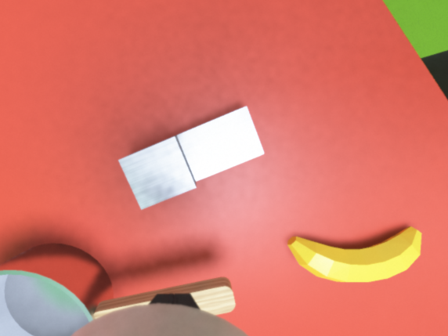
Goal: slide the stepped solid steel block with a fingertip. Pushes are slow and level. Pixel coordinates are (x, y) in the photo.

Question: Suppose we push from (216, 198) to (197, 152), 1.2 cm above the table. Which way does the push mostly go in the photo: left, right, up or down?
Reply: up

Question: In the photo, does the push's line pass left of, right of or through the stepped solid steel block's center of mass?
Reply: Right of it

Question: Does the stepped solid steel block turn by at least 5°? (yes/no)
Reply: yes
